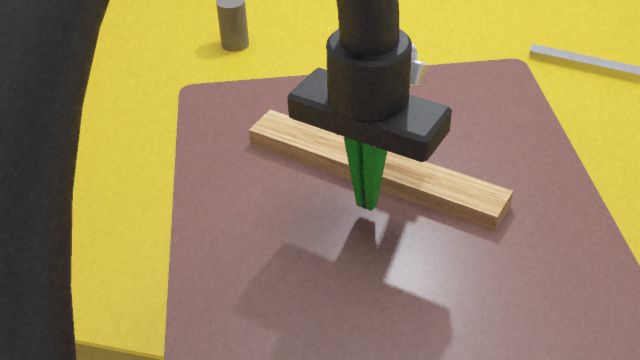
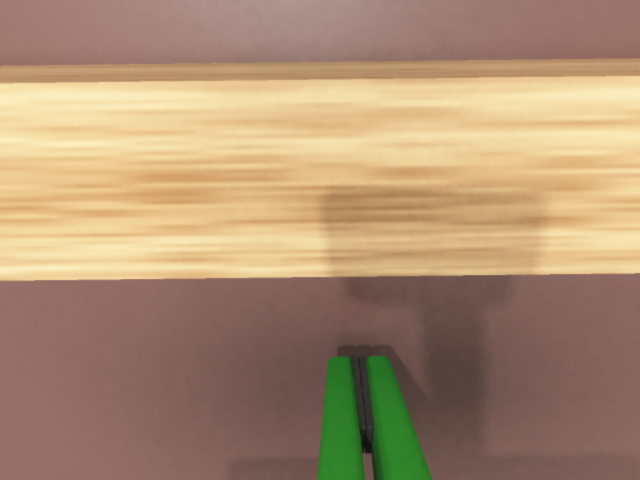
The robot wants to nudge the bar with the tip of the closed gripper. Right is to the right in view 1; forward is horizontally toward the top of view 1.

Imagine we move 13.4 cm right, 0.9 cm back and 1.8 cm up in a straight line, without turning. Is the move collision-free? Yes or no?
Yes
